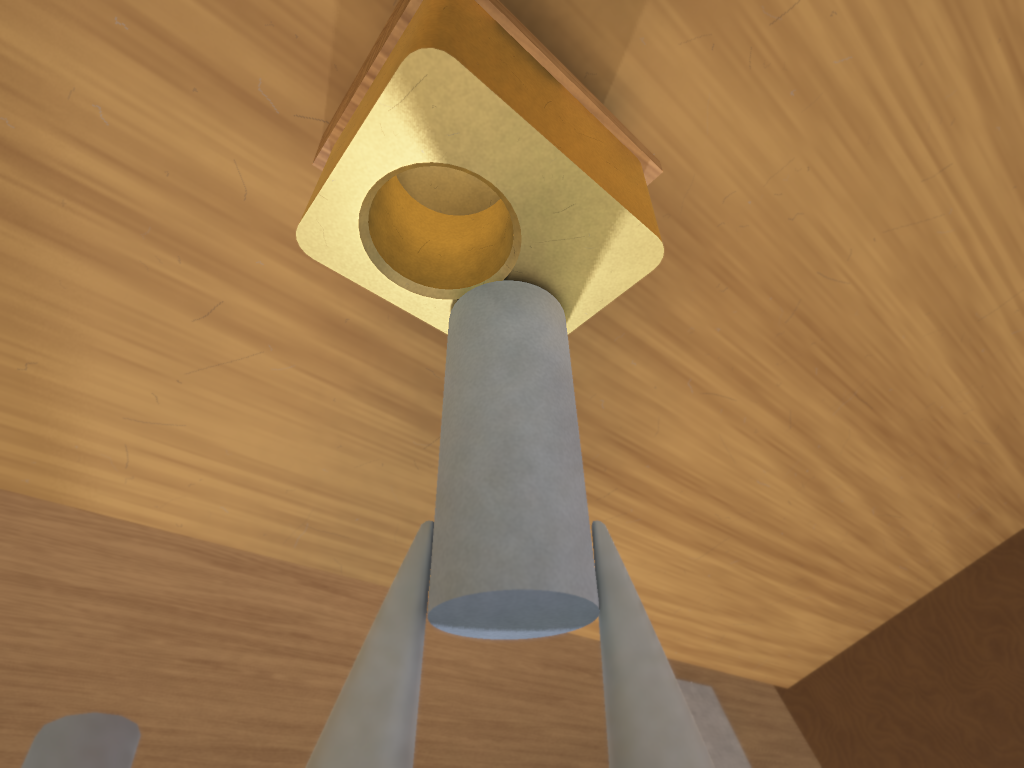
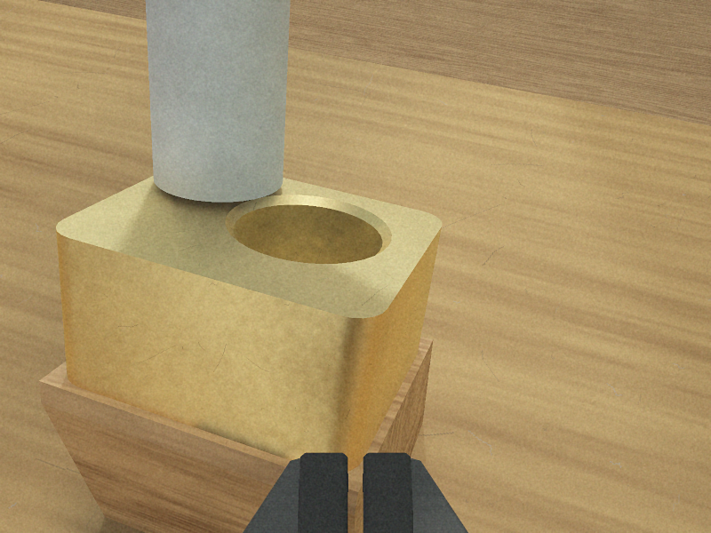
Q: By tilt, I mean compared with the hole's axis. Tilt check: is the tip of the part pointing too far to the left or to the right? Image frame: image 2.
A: right

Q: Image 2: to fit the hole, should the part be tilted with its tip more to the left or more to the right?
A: left

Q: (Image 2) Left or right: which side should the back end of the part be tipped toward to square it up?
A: Right

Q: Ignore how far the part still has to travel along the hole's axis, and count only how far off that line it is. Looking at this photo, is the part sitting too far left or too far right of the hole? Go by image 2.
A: It's sitting too far left.

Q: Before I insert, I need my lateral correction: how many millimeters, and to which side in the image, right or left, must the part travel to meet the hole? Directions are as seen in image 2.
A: 21.7 mm, right

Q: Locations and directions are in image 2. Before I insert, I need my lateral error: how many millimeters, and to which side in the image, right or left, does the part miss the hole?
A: 21.7 mm, left

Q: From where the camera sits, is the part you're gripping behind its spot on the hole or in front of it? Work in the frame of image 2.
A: Behind

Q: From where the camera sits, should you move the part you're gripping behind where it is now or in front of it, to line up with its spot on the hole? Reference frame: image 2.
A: In front

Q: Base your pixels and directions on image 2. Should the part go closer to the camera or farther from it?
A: Closer
